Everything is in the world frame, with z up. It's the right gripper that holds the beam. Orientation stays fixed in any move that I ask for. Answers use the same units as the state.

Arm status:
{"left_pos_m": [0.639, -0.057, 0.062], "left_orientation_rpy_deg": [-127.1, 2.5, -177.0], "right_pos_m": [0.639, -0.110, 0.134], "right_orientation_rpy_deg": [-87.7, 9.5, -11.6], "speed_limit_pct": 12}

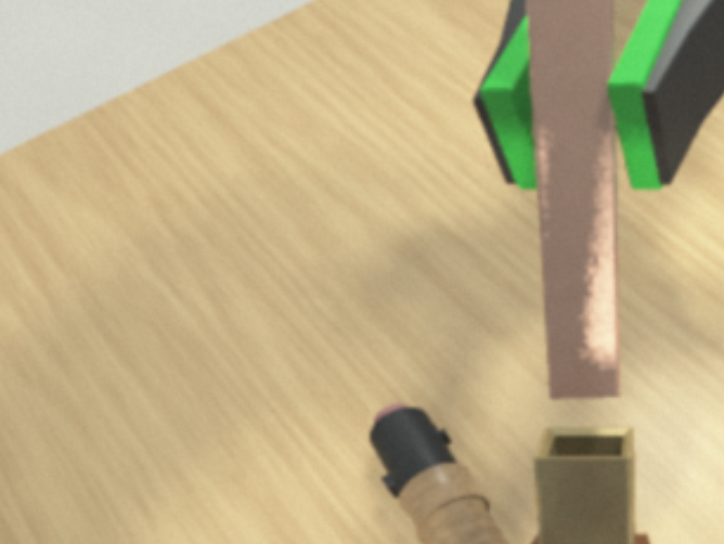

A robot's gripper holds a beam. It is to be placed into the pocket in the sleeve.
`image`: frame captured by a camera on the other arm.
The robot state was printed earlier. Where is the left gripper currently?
[0.639, -0.057, 0.062]
